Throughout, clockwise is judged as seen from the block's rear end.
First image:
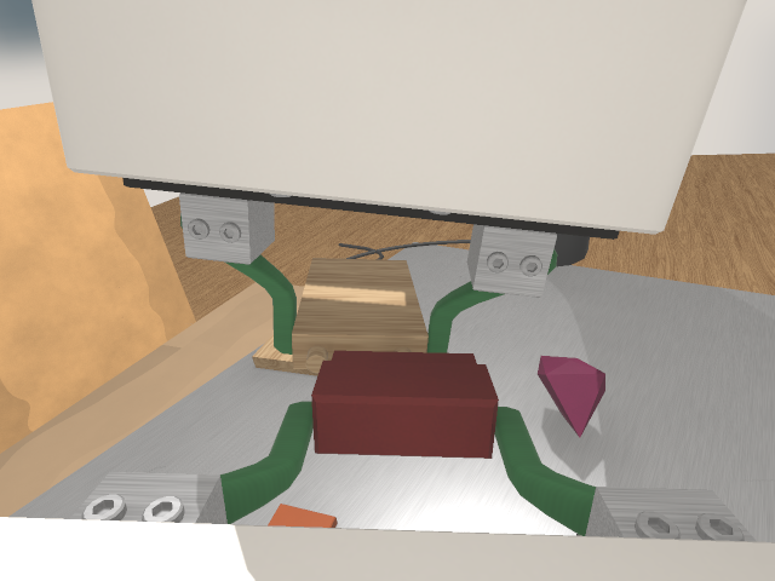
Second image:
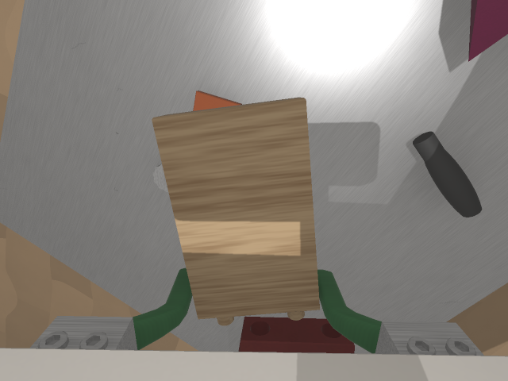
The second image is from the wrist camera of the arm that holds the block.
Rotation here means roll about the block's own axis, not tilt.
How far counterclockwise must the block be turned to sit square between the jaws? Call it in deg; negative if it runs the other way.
2
